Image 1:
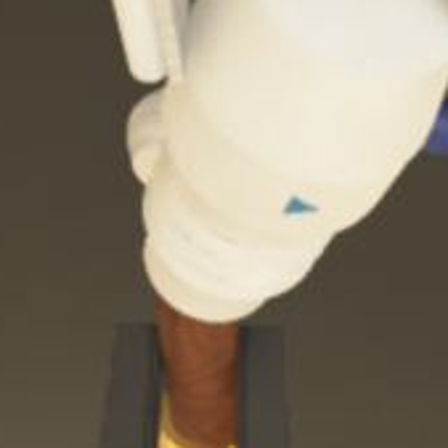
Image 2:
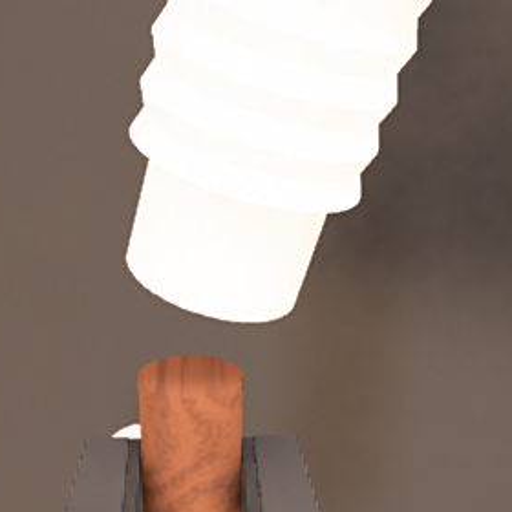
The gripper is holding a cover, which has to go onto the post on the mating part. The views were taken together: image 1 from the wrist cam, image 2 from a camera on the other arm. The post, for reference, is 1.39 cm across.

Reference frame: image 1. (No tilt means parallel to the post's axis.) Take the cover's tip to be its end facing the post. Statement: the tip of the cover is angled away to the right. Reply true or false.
false
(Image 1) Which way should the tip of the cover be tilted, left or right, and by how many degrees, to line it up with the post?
Right, 15 degrees
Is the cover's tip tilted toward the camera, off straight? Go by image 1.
No.
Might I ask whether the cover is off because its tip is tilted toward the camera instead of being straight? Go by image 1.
No
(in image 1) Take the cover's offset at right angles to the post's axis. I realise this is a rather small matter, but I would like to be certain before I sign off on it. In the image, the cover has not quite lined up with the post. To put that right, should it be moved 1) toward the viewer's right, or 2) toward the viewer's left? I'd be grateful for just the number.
2
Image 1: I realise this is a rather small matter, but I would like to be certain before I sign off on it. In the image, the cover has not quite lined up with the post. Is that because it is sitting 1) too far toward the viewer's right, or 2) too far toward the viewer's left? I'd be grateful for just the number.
1
